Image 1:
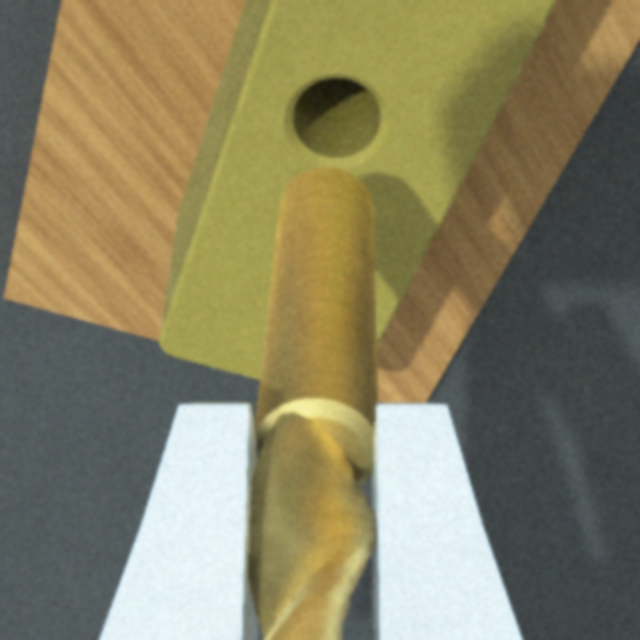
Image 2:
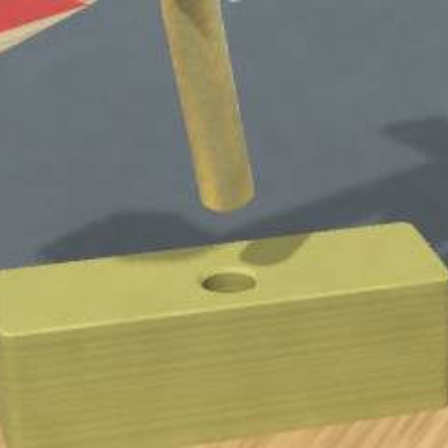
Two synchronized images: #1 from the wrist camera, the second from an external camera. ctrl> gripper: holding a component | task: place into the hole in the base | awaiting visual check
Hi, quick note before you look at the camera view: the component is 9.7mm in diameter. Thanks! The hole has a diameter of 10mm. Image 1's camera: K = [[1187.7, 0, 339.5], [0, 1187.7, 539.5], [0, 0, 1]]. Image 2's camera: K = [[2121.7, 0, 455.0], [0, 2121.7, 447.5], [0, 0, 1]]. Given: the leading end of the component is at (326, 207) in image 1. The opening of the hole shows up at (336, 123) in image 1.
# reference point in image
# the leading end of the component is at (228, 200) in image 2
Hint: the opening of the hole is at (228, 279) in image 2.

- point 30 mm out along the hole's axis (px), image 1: (336, 294)
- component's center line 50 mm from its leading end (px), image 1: (313, 514)
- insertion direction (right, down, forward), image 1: [0.00, -0.77, 0.64]
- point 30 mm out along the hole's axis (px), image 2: (222, 125)
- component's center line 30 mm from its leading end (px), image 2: (199, 49)
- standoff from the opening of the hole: 15.9 mm
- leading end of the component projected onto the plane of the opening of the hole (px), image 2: (232, 281)
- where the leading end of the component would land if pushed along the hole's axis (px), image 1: (327, 123)
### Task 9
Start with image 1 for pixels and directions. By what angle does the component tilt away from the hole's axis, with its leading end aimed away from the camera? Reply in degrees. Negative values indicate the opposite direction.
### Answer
10
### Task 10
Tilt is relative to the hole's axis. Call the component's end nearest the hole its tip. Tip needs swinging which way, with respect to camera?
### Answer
Toward the camera.
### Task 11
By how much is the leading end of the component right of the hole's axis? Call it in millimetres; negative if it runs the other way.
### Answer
-1.0
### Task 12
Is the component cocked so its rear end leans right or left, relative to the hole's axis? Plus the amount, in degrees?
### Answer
left, 1°
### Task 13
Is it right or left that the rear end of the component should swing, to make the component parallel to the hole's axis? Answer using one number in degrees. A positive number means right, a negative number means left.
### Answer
1
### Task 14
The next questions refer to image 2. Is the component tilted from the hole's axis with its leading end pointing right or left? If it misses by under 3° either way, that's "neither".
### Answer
right
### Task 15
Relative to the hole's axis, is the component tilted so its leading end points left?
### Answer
no
